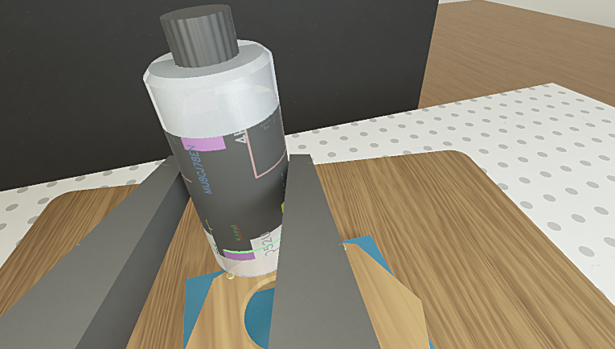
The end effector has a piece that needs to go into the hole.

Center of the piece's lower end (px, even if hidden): (257, 242)
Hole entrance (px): (280, 310)
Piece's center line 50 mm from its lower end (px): (231, 145)
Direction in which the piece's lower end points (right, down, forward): [0.10, 0.81, 0.57]
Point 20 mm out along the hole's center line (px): (277, 289)
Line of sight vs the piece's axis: 42°
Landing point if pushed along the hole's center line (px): (269, 309)
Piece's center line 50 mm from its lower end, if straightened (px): (240, 146)
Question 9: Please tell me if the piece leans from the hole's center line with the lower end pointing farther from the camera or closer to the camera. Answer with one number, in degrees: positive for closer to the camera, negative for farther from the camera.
1
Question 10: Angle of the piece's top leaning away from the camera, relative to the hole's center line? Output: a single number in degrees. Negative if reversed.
1
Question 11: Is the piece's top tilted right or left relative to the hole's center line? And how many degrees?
Left, 3°
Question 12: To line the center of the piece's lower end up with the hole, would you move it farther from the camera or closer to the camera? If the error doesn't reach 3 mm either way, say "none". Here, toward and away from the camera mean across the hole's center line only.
none
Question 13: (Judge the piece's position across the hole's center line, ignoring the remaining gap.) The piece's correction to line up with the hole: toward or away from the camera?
Toward
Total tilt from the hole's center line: 4°
